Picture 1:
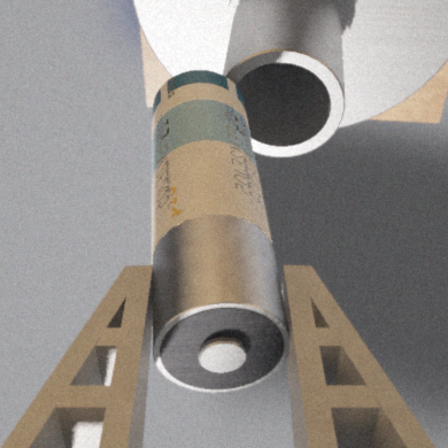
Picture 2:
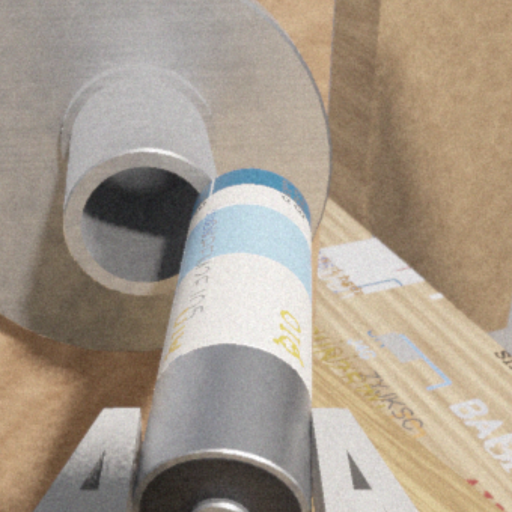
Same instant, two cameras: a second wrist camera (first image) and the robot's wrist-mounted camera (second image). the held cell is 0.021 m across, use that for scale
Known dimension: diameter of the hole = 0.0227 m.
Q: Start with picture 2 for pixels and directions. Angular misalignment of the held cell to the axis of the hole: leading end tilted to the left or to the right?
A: right
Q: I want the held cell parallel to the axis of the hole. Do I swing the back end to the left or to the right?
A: right
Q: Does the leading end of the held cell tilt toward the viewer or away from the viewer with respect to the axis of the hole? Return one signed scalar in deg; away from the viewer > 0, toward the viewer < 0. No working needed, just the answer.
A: -1
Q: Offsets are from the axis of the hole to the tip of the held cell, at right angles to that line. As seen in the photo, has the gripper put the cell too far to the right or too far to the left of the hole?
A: It has put it too far to the right.
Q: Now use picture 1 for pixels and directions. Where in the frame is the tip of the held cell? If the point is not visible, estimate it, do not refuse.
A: (198, 110)
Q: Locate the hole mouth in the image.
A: (280, 106)
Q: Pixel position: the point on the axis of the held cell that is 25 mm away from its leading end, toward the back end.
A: (204, 174)
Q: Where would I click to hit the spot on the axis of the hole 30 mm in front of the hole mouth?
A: (274, 192)
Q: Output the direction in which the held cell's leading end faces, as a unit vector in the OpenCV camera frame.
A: [-0.07, -0.64, 0.76]
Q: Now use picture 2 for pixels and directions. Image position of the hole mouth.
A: (145, 226)
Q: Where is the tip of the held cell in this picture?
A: (251, 221)
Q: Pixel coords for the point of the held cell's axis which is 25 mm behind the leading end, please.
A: (243, 300)
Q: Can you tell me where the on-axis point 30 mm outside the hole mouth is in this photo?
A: (152, 316)
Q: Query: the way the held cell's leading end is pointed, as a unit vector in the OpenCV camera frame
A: [0.07, -0.60, 0.80]
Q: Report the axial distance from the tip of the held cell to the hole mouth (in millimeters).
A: 1.9 mm
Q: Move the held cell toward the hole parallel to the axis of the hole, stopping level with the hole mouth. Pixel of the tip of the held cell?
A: (250, 217)
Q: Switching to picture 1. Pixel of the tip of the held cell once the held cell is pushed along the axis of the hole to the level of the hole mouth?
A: (199, 105)
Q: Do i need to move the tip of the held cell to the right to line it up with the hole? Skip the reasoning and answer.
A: yes
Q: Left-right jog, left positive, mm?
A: -18.4 mm
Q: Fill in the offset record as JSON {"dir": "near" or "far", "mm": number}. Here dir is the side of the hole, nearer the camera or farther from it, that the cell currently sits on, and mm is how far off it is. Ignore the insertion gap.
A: {"dir": "far", "mm": 2.9}
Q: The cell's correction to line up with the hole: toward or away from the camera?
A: Toward
